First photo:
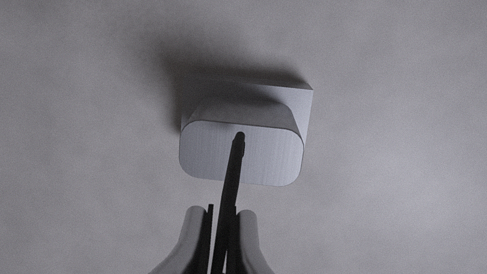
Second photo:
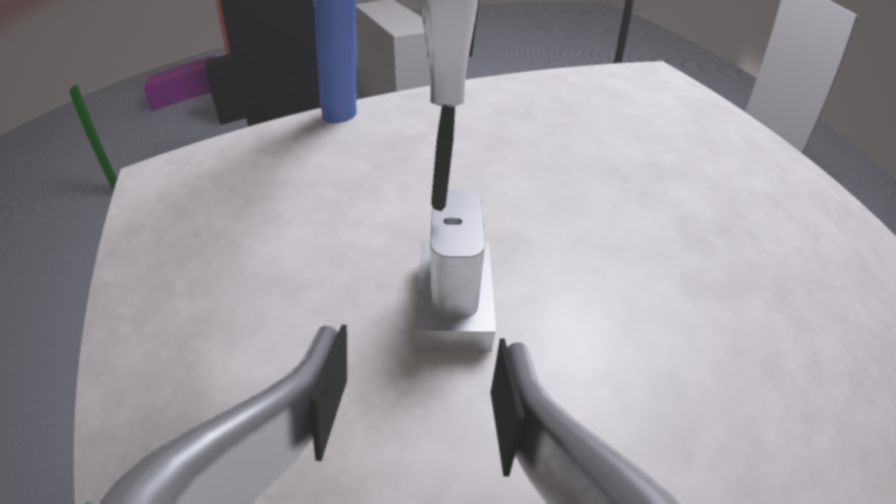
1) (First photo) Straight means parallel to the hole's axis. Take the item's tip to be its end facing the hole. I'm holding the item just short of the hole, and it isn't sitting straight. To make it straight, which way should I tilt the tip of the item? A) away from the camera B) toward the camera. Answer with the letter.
A

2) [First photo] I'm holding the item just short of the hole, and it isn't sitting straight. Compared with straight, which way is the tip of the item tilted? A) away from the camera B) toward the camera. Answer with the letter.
B

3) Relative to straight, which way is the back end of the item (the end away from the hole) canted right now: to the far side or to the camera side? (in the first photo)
Far side

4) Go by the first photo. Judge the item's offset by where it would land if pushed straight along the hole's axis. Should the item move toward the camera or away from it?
away

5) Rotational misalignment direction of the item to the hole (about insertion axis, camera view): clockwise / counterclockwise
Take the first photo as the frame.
clockwise

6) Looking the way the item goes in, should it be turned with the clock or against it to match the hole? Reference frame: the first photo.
Against it

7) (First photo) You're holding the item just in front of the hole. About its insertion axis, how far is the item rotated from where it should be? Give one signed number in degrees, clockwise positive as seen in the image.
+17°

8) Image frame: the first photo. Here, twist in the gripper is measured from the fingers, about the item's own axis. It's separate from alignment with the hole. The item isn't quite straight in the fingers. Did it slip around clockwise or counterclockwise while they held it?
It slipped around clockwise, 17 degrees.
